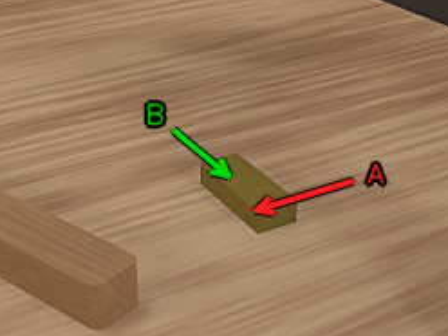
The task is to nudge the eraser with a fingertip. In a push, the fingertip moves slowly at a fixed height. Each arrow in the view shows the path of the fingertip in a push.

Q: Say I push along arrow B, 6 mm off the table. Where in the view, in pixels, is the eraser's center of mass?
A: (246, 191)

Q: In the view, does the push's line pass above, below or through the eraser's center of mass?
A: Through it

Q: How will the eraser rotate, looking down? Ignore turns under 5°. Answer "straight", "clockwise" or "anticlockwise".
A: straight
